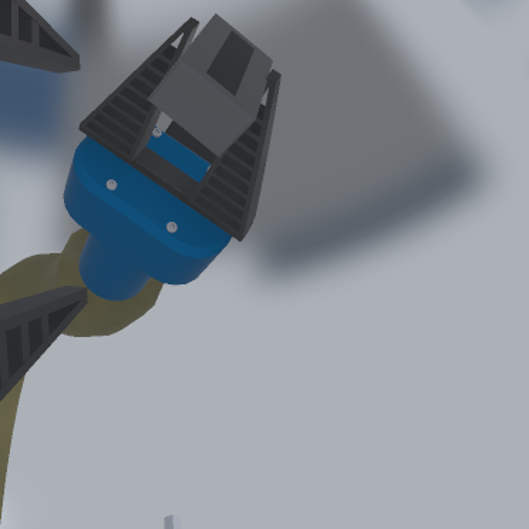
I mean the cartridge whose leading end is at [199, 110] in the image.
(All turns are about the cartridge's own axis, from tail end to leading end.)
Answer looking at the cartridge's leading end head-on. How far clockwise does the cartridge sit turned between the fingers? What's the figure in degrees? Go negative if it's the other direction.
10

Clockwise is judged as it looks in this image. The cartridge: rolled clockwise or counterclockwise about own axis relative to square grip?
clockwise

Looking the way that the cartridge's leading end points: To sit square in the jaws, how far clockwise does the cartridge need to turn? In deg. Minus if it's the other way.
10

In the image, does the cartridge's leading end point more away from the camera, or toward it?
toward
